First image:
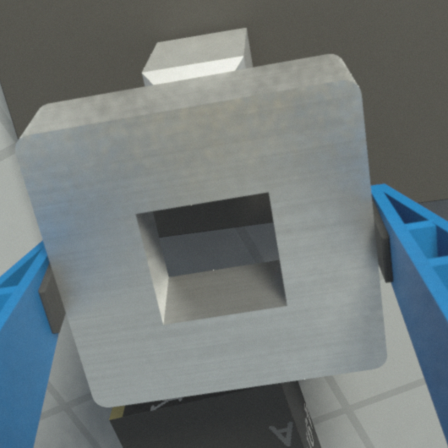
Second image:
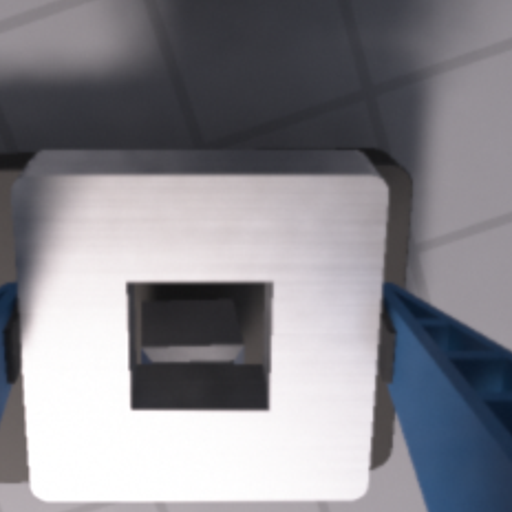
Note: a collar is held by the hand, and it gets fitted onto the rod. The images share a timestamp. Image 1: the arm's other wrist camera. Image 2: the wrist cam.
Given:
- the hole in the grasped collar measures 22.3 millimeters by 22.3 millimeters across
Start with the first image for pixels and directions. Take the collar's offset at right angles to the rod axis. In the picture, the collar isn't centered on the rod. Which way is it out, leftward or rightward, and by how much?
Rightward, 6 mm
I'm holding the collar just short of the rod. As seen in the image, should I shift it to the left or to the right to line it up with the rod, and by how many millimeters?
To the left, 6 mm
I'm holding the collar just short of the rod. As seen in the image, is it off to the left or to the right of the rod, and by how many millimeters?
To the right, 6 mm
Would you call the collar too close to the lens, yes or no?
No
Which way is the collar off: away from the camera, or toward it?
away
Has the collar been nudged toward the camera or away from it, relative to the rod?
Away from it
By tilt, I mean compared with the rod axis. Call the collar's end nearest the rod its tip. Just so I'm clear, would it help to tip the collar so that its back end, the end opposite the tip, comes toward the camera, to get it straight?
No
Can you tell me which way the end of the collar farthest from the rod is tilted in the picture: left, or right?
Right
